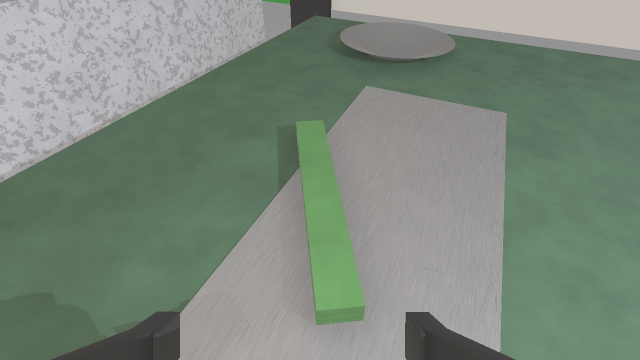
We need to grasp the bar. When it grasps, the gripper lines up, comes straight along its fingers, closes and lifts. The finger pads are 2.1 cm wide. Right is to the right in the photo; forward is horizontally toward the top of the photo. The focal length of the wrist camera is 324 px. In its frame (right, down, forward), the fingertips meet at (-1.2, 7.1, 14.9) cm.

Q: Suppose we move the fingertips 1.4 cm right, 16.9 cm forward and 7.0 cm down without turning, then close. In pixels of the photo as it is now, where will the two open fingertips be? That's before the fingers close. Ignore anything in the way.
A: (269, 194) and (372, 194)

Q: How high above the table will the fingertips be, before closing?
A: 1.5 cm

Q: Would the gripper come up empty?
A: No
